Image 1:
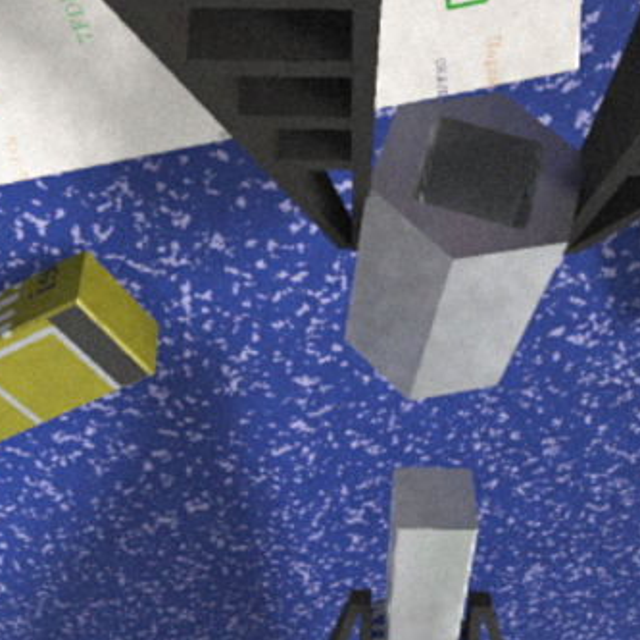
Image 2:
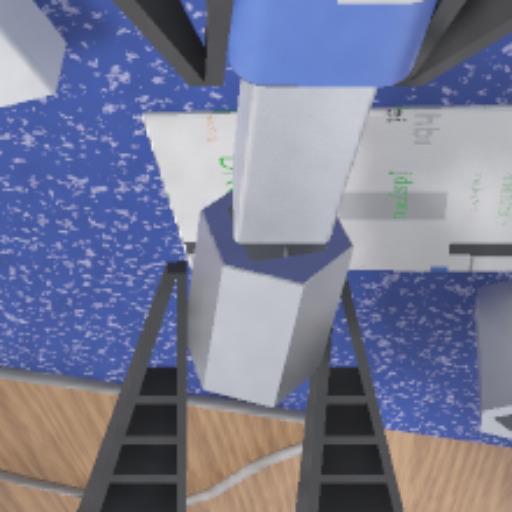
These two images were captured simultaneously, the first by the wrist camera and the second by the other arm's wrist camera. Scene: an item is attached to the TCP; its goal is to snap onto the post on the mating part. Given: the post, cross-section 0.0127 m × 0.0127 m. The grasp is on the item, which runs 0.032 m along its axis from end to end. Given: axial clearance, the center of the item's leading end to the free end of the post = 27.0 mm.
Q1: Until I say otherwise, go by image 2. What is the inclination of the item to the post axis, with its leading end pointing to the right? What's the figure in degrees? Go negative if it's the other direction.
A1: 0

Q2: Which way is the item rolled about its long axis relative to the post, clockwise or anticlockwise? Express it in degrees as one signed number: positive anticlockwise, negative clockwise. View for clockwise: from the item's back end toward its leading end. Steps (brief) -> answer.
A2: Across its leading end, its midline runs from (211, 236) to (340, 218)
Matched to the post, that would run from (208, 224) to (344, 230)
So it's rolled about 15° clockwise
Final answer: -15

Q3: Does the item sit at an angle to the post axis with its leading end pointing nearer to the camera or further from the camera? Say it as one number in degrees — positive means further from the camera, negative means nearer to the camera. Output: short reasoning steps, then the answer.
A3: Leading end at (276, 227)
30 mm back along its center line: (252, 344)
If it were straight, that would be at (262, 296)
The difference has a component of 52.0 px nearer to the camera
At about 5.03 px/mm, that's 52.0 / 5.03 = 10.3 mm
Its back end leans asin(10.3 / 30) = 20° that way, so its leading end points further from the camera
Final answer: 20

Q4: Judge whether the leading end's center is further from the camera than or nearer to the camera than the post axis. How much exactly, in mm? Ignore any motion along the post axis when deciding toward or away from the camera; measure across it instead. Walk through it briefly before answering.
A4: Image 2: leading end at (276, 227), post at (280, 200)
Image 1: leading end at (430, 326), post at (434, 497)
Let g be the gap along the axis, d the offset away from image 2's camera, and s the offset to the right in image 2
s ≈ 0.3 mm
In image 2 it looks 4.5 mm out along the axis: 0.47 g - 0.88 d = 4.5
In image 1 it looks 24.1 mm out along the axis: 0.66 g + 0.7 d - 0.27 s = 24.1
Solving: g = 26.9 mm, d = 9.2 mm
Final answer: Further, 9.2 mm
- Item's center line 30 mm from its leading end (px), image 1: (475, 184)
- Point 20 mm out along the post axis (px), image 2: (268, 260)
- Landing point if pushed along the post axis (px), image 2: (293, 142)
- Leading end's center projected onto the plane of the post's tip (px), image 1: (418, 455)
